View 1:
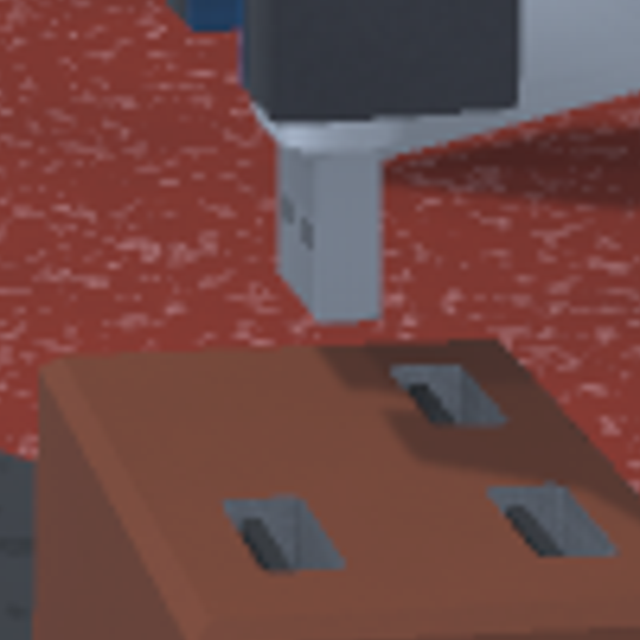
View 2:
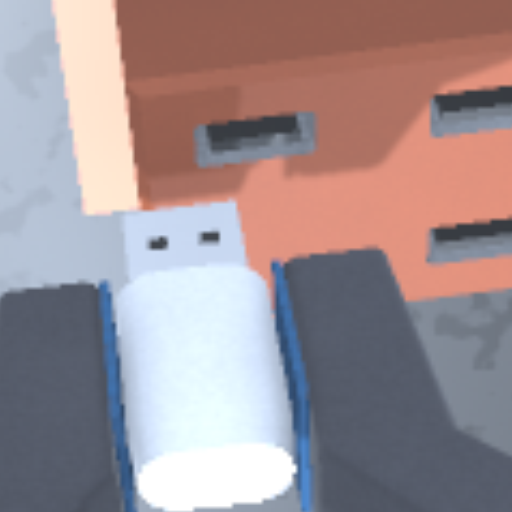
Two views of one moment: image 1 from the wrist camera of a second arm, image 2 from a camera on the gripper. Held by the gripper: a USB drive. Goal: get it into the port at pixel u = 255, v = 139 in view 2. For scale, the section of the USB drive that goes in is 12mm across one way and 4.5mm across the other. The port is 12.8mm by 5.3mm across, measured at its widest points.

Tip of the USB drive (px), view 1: (330,298)
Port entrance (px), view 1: (447,394)
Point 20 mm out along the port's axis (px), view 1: (460,109)
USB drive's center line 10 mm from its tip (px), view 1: (328,158)
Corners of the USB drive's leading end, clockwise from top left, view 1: (279,276), (341,271), (382,320), (318,326)
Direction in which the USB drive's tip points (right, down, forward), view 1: [0.01, 0.97, 0.25]
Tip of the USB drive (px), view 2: (180,222)
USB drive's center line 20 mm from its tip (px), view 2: (198,353)
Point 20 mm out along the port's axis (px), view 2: (283,255)
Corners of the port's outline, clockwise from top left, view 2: (193,125), (316,110), (317,152), (197,167)
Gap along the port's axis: 4.4 mm
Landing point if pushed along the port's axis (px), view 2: (176,198)
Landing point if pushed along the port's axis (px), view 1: (327,357)
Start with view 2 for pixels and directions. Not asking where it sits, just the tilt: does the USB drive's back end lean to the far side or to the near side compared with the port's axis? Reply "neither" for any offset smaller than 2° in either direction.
Far side
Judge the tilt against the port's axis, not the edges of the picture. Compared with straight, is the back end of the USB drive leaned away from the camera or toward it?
Away from the camera
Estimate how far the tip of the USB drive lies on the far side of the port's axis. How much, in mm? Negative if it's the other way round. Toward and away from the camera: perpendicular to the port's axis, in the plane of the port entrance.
5.4
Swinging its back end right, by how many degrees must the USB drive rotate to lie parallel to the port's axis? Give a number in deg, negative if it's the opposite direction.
1
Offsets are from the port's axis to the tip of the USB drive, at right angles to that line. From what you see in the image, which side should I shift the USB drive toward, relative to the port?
The right
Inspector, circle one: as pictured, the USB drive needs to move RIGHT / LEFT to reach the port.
Right
